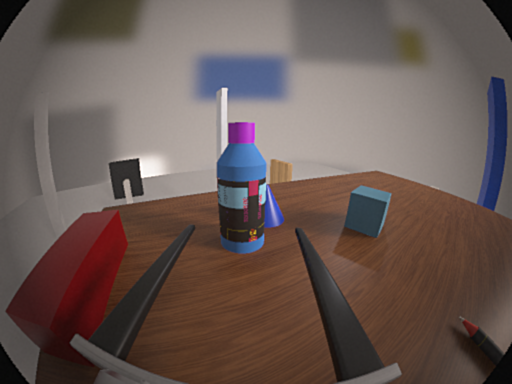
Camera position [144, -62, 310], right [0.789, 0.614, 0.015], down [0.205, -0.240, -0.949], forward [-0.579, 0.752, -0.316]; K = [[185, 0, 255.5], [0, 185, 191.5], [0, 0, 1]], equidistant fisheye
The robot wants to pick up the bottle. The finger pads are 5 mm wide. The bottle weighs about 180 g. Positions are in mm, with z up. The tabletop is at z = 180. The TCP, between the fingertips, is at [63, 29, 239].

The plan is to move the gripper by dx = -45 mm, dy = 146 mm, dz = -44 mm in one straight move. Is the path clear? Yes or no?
No

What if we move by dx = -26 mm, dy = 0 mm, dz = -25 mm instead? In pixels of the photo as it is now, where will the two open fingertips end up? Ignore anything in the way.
[183, 240] and [265, 245]

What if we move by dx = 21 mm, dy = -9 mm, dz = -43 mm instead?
[209, 284] and [306, 286]

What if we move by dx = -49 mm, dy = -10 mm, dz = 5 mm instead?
[158, 208] and [239, 211]

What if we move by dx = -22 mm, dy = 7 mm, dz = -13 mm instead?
[189, 228] and [275, 232]

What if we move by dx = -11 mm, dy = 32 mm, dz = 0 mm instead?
[215, 211] and [299, 212]

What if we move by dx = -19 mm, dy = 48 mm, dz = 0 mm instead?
[223, 203] and [299, 205]

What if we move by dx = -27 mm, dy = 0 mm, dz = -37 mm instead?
[185, 250] and [264, 255]

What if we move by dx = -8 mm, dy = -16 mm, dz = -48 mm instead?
[183, 275] and [270, 281]
